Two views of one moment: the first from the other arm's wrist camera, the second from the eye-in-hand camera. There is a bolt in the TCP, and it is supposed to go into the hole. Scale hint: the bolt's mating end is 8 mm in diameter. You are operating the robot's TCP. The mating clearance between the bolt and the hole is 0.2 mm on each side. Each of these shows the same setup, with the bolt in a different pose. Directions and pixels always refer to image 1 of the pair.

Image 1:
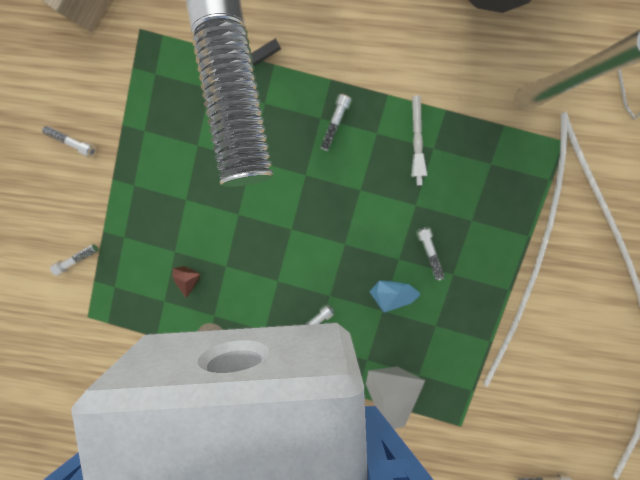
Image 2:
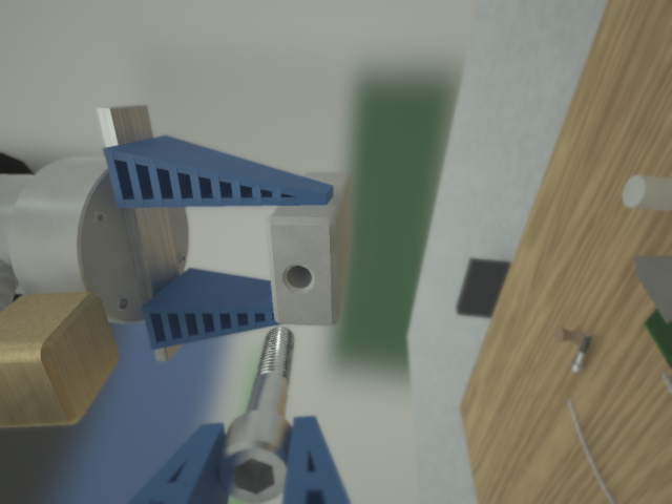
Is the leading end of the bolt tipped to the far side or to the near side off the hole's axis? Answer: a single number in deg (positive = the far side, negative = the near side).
-10
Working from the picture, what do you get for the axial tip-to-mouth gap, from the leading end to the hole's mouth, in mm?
26.5

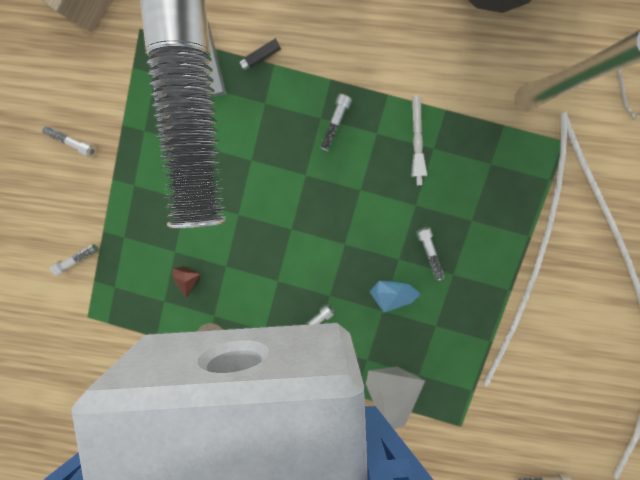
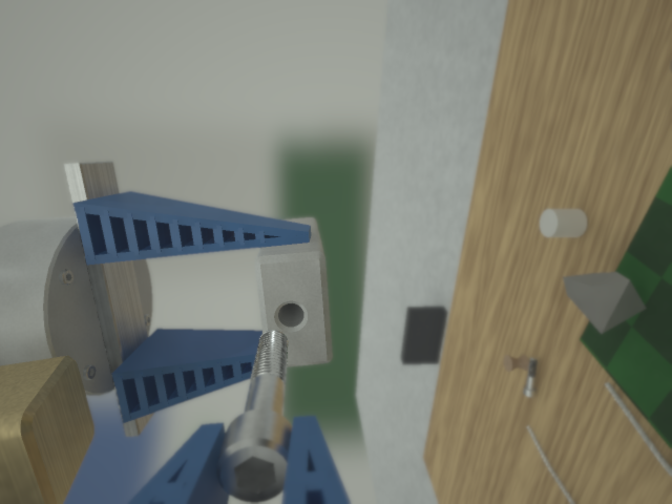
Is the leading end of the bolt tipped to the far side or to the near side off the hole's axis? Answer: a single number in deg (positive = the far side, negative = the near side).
0
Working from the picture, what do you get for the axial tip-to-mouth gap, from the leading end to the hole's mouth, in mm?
21.1

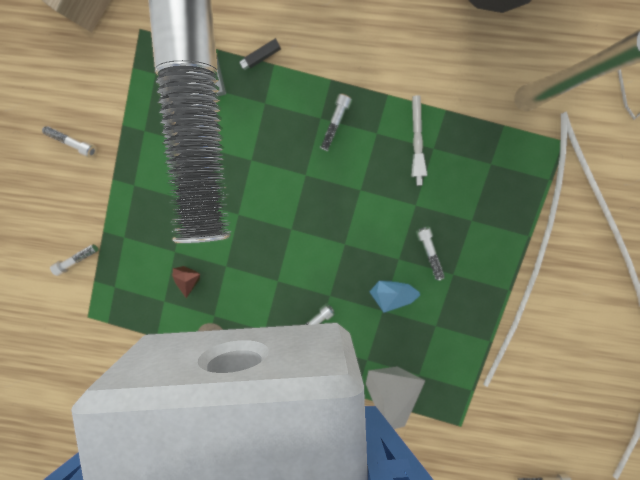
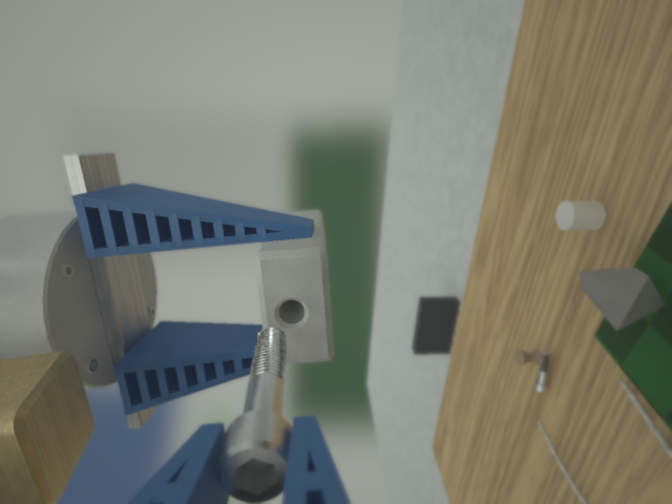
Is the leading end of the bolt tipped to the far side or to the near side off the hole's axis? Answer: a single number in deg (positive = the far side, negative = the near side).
-2
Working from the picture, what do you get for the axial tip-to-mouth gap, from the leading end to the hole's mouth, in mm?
19.0

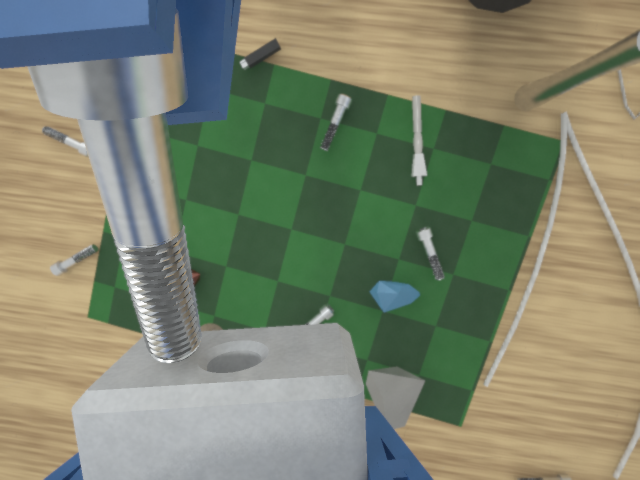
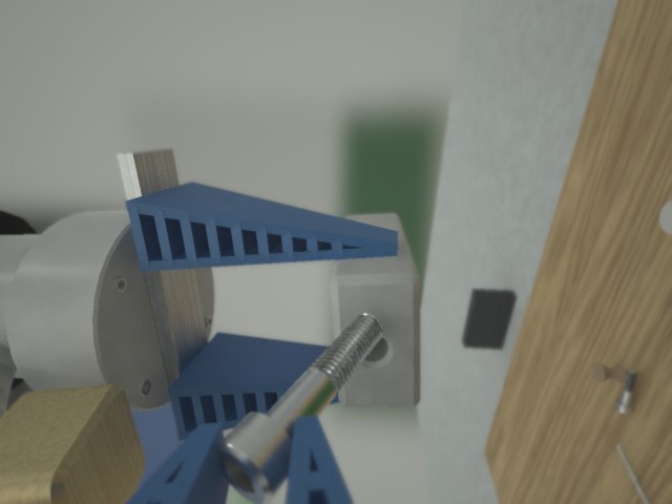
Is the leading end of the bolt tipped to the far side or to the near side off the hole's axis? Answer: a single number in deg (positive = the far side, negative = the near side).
30
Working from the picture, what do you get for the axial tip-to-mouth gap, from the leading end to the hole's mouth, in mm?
2.9

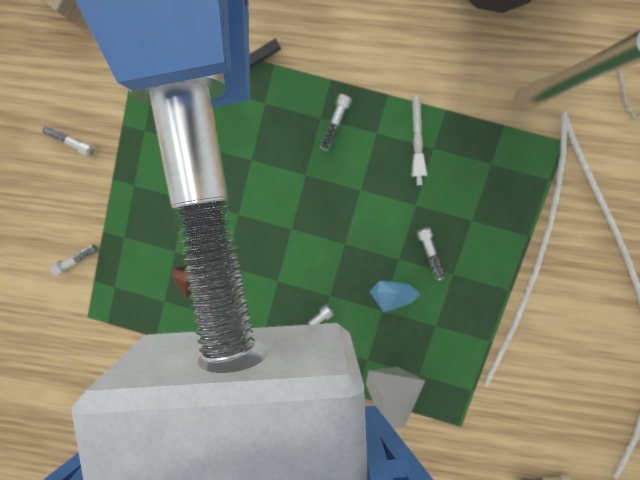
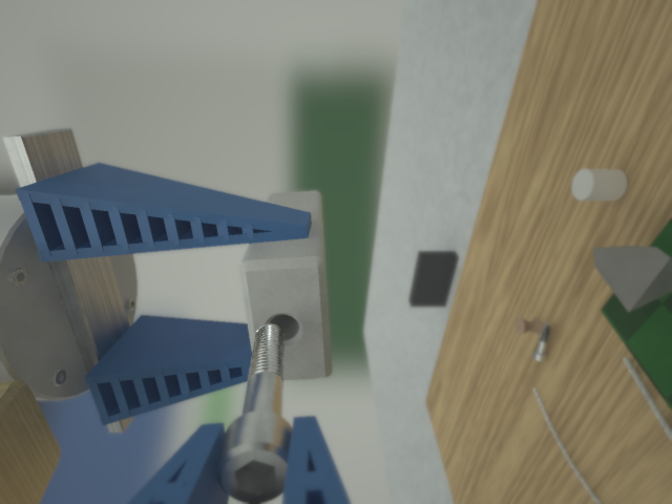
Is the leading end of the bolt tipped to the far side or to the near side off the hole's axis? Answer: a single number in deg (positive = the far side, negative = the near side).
-5
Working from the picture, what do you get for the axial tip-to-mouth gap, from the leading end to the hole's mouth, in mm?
2.2
